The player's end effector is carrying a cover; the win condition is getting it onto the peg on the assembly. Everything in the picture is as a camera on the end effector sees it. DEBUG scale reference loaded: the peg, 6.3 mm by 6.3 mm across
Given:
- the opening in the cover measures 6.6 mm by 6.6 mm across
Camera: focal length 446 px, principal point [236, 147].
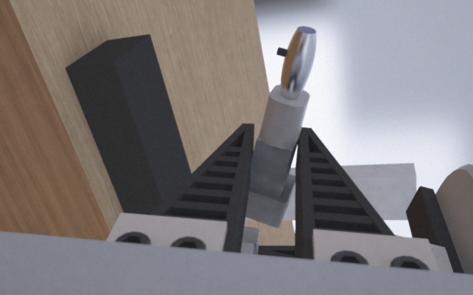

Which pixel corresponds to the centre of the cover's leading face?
[261, 206]

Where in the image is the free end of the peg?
[246, 234]

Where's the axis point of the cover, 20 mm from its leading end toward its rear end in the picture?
[278, 140]

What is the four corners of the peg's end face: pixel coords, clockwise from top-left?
[237, 225], [259, 228], [256, 244], [232, 240]

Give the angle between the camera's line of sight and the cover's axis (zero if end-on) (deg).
52

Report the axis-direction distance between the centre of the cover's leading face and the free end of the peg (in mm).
9.6

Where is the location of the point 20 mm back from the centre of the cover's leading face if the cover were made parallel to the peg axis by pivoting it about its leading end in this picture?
[264, 138]

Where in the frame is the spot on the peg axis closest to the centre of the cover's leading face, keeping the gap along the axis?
[247, 206]

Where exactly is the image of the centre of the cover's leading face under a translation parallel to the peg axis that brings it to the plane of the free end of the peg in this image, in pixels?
[259, 234]

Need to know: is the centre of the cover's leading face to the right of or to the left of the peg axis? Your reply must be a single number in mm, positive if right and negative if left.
3.5

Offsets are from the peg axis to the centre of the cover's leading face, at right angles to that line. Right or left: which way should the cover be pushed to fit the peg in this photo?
It should be pushed to the left.

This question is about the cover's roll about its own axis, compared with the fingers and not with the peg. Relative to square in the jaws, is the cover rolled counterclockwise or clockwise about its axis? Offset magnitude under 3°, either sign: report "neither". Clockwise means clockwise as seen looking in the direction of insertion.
clockwise

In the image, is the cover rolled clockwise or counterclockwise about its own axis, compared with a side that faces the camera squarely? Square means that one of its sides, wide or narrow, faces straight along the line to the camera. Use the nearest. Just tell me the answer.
clockwise

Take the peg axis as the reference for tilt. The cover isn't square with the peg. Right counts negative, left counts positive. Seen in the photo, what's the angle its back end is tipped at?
-9°

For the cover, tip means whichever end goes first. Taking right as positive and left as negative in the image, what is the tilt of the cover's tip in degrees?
-9°

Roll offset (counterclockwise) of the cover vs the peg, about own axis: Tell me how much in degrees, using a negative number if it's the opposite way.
-7
